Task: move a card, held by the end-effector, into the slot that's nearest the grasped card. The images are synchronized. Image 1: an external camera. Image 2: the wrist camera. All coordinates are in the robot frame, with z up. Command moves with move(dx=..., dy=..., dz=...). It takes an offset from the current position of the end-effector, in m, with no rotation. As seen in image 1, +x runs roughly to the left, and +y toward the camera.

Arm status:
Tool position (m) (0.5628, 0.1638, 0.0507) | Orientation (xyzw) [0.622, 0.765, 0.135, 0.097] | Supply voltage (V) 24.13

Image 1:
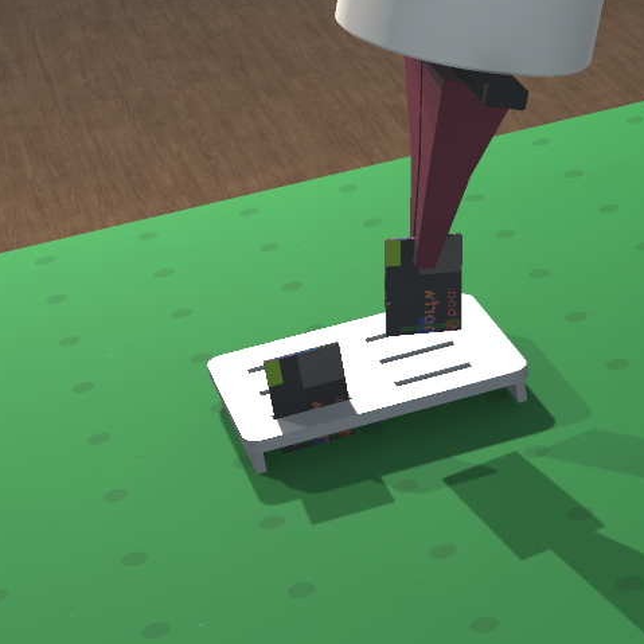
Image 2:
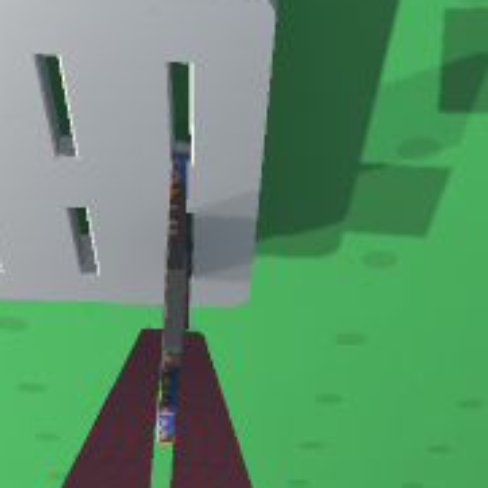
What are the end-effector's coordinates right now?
(0.5628, 0.1638, 0.0507)

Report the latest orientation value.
[0.622, 0.765, 0.135, 0.097]

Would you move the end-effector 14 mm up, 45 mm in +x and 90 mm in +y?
move(dx=0.0450, dy=0.0900, dz=0.0140)

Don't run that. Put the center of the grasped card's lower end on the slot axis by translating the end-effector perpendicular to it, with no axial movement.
move(dx=-0.0011, dy=-0.0004, dz=0.0000)
